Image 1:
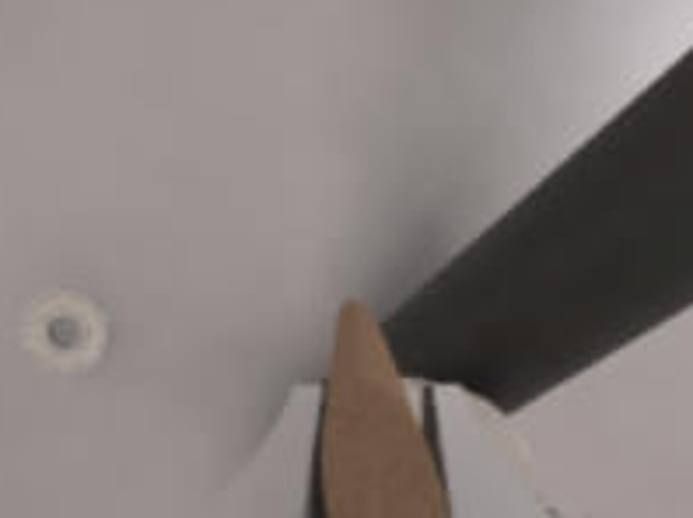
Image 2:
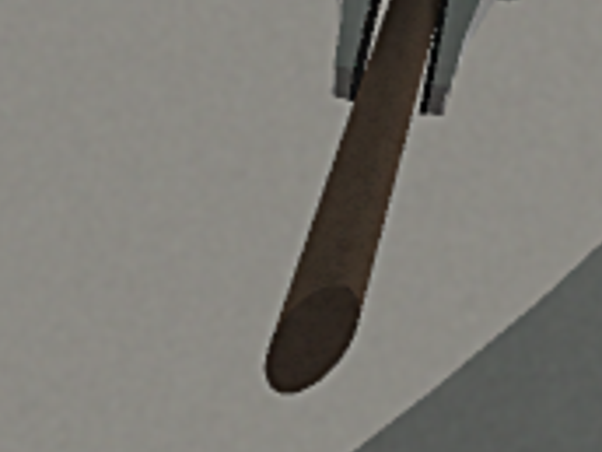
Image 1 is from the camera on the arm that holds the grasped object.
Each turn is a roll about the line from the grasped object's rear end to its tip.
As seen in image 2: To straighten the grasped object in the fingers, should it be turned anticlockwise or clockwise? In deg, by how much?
14° anticlockwise
